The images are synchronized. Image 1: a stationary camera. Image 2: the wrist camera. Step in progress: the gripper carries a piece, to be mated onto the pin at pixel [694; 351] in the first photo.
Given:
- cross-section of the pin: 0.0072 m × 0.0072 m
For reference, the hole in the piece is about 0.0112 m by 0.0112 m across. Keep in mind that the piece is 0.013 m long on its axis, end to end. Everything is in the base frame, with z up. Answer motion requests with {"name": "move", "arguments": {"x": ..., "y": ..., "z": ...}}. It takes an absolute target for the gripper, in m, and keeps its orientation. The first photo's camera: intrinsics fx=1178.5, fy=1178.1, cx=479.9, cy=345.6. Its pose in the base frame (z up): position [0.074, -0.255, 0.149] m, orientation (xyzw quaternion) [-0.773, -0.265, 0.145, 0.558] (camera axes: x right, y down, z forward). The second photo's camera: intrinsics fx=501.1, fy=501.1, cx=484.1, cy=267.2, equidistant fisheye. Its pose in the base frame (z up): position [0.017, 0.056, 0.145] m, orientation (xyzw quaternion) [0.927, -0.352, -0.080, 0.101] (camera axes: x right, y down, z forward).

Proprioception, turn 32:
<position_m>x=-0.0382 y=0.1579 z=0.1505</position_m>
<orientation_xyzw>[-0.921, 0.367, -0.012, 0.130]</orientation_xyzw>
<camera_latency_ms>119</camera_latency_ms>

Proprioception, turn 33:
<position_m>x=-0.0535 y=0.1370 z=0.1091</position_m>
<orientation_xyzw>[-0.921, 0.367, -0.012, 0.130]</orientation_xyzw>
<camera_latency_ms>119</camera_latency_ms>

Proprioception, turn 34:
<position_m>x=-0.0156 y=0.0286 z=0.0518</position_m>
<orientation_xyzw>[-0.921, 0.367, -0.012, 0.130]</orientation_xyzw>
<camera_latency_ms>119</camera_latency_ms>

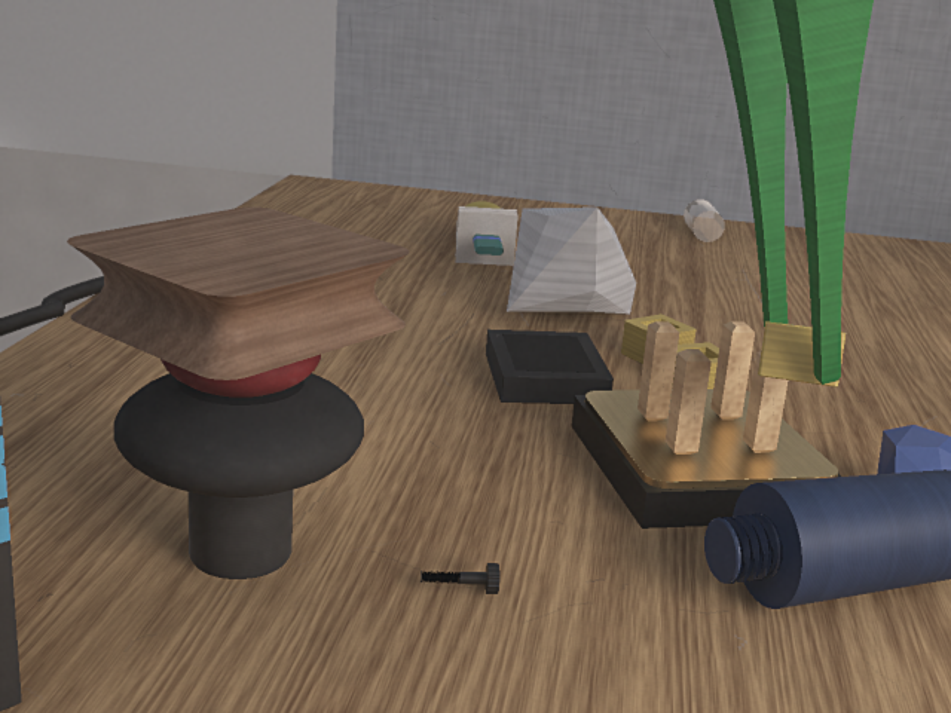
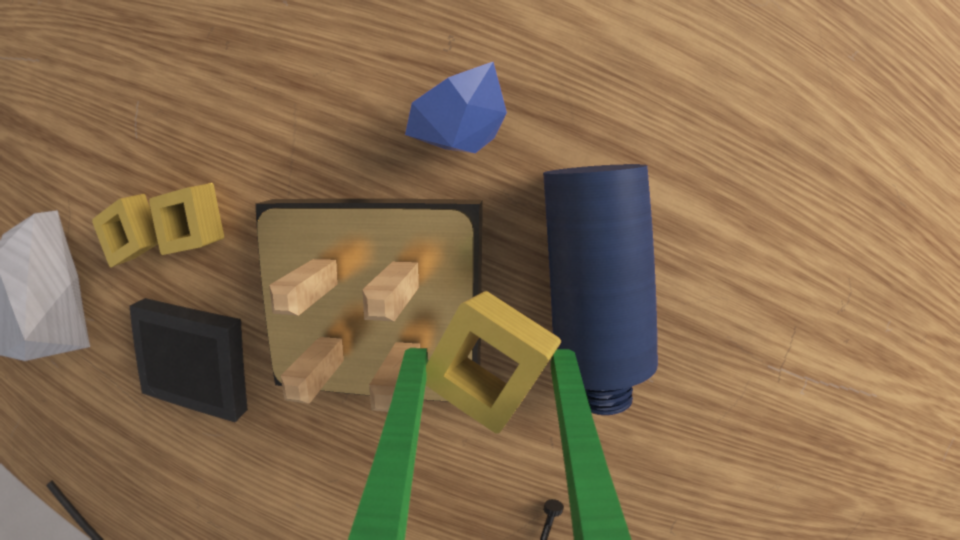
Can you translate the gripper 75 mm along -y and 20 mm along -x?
{"name": "move", "arguments": {"x": -0.0356, "y": -0.0464, "z": 0.0518}}
